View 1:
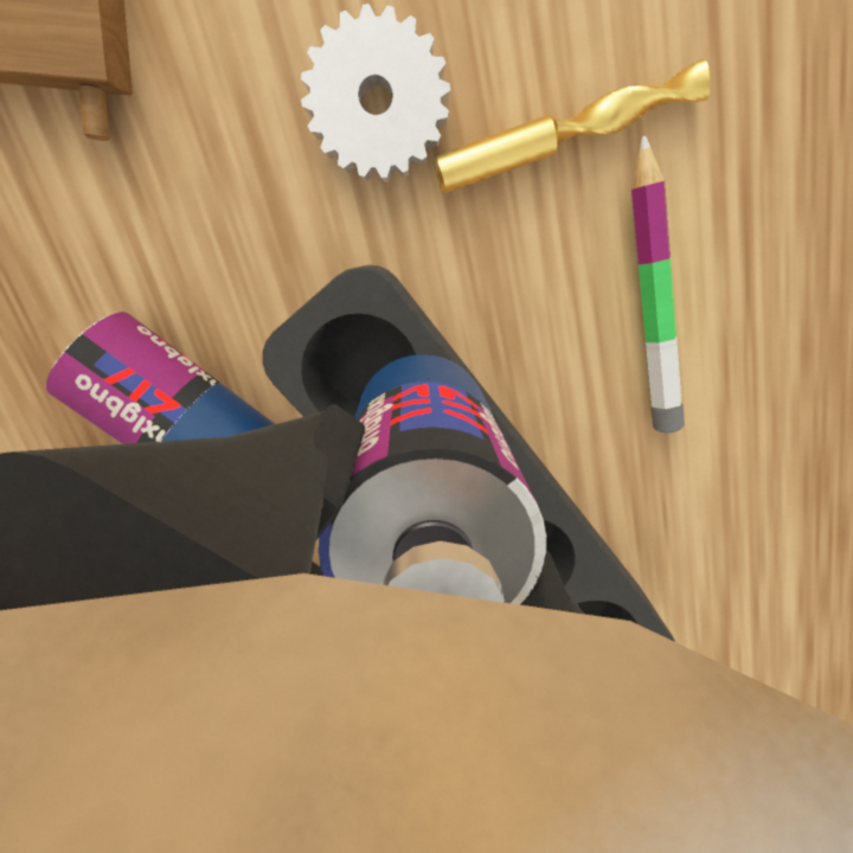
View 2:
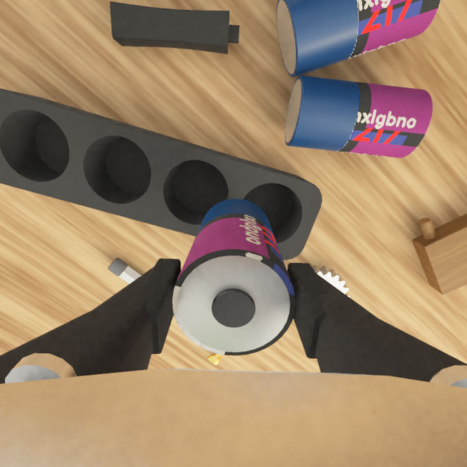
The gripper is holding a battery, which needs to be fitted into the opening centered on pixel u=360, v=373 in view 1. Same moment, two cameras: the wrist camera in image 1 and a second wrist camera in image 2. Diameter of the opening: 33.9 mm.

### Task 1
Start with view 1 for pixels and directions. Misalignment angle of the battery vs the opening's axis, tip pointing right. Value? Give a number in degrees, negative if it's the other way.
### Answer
-1.2
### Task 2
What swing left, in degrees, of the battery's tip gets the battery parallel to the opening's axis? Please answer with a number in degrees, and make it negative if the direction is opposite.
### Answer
-1.2
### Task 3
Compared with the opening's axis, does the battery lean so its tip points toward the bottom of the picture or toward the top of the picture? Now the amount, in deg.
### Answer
up, 0.9°
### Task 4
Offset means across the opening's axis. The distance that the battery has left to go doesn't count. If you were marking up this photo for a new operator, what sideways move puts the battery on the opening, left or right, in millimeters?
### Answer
Left, 17.7 mm
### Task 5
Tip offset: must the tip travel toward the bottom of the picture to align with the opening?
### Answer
no
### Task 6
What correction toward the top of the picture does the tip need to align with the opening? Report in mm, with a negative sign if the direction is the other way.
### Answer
7.5
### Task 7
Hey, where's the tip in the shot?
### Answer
[422, 417]
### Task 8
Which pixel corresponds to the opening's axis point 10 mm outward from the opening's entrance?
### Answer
[356, 381]
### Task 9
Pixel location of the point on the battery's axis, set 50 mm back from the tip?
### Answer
[429, 515]
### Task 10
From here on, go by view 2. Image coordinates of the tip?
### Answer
[235, 232]
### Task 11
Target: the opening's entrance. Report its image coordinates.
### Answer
[270, 215]
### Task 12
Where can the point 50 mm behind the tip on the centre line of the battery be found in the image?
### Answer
[234, 286]
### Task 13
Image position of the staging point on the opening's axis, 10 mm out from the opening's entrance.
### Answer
[273, 220]
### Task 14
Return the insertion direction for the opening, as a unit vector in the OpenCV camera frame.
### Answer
[0.00, -0.33, 0.95]
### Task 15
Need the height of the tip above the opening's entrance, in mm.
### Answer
17.5 mm
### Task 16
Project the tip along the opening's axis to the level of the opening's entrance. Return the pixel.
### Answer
[234, 222]
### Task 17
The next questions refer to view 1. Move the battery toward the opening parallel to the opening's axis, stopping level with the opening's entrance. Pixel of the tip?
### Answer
[422, 398]
